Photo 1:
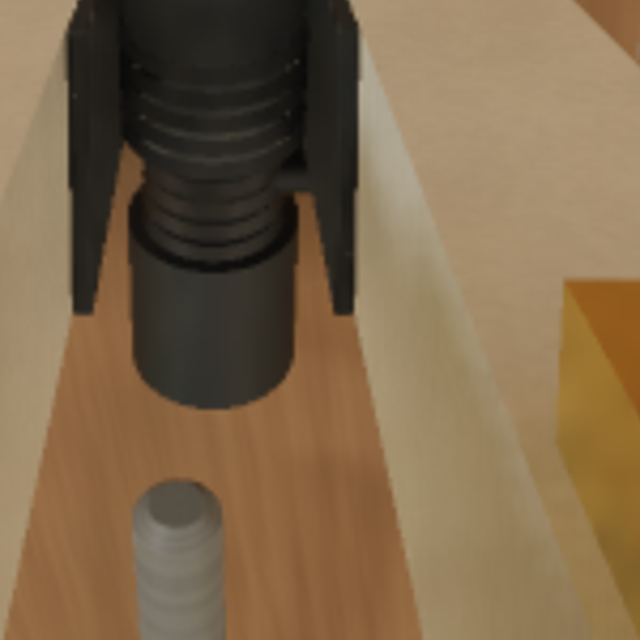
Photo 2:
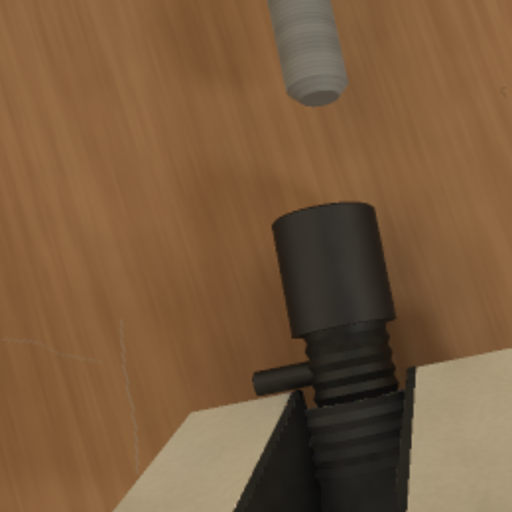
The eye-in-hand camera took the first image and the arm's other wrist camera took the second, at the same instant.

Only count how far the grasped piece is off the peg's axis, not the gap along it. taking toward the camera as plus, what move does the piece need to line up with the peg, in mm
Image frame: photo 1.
+4 mm
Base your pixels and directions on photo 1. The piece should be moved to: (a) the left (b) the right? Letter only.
a
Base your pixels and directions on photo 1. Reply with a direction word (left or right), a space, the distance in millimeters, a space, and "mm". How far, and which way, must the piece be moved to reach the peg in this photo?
left 4 mm
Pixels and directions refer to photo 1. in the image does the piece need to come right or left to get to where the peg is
left
